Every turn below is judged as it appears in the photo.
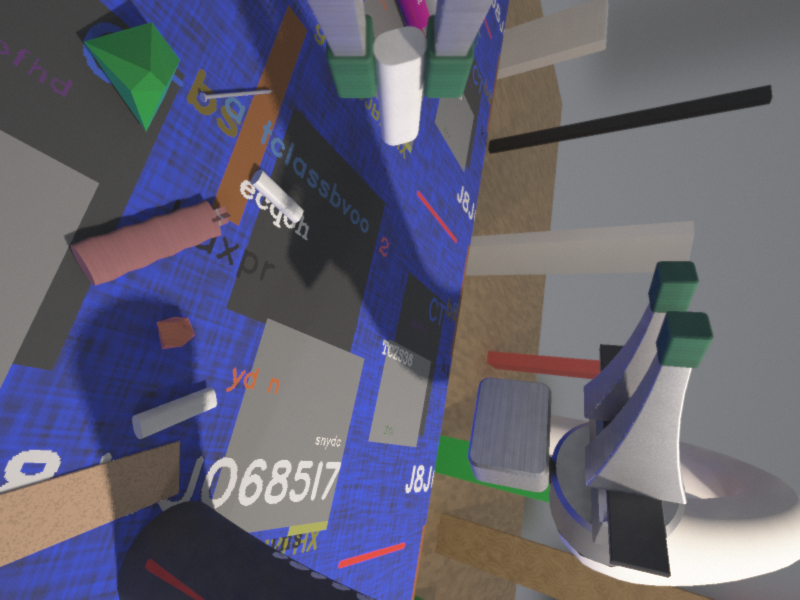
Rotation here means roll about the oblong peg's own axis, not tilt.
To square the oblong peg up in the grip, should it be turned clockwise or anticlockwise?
clockwise

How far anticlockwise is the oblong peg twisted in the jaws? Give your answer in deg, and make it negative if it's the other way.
+16

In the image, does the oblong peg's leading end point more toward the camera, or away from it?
away
